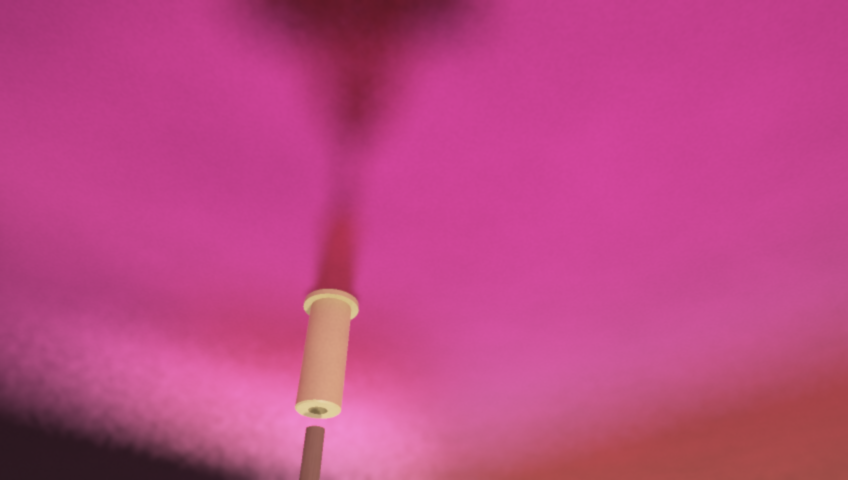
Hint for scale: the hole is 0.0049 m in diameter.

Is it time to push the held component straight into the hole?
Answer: Yes. It's lined up and straight, so slide it straight in.

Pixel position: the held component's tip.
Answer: (315, 429)

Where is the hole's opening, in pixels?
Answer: (317, 410)

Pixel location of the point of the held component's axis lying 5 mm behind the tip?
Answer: (312, 449)

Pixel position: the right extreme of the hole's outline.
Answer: (327, 411)

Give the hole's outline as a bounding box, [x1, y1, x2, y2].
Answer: [308, 406, 327, 414]

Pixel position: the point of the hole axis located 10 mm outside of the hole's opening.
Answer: (312, 451)

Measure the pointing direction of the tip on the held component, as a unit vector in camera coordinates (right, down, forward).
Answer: [-0.01, -0.77, 0.63]

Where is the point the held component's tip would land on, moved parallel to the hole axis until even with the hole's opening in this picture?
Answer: (317, 410)
